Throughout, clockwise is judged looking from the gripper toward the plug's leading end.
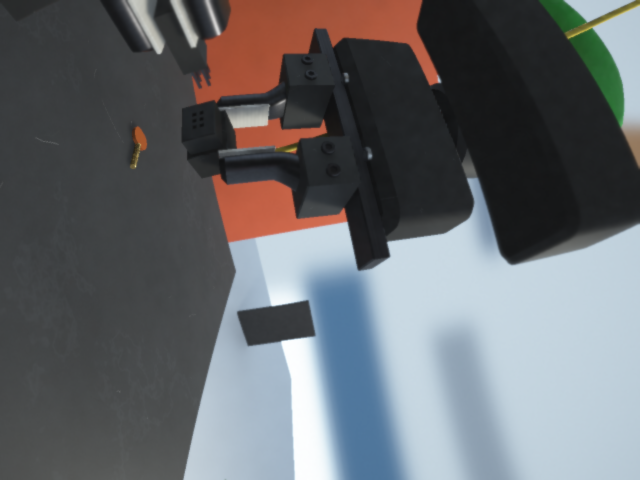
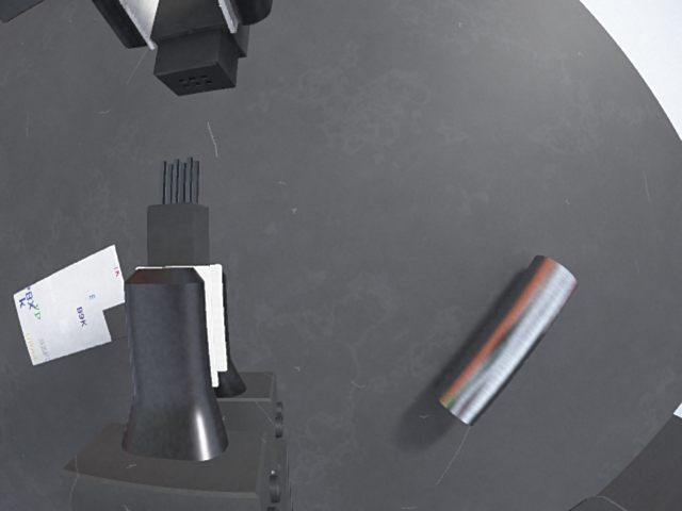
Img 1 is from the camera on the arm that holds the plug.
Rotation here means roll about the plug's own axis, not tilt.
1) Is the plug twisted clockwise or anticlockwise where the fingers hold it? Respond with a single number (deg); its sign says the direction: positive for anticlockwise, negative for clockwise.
11
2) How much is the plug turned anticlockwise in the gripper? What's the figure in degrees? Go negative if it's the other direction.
11
